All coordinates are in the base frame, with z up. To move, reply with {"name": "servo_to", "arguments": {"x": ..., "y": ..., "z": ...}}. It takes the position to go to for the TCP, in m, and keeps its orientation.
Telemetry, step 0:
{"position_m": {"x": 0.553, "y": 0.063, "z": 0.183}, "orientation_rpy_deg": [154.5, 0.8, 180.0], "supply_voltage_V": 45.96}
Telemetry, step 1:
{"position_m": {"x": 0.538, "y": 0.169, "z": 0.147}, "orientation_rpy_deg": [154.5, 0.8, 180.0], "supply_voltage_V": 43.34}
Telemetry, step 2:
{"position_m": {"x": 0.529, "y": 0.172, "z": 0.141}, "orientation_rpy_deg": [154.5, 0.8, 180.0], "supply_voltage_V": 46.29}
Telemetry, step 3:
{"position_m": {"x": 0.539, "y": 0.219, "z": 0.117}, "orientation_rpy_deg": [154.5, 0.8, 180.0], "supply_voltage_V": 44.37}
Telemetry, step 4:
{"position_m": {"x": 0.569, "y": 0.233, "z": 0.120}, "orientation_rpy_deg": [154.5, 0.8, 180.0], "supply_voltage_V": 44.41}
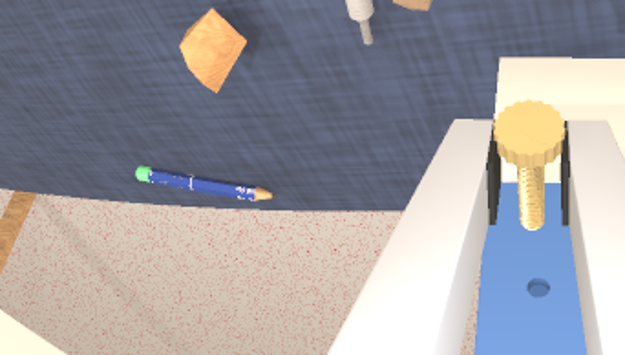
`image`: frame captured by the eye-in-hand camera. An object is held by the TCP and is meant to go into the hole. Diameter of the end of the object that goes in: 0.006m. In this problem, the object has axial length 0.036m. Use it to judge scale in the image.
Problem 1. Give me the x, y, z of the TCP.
{"x": 0.569, "y": 0.233, "z": 0.120}
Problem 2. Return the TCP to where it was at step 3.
{"name": "servo_to", "arguments": {"x": 0.539, "y": 0.219, "z": 0.117}}
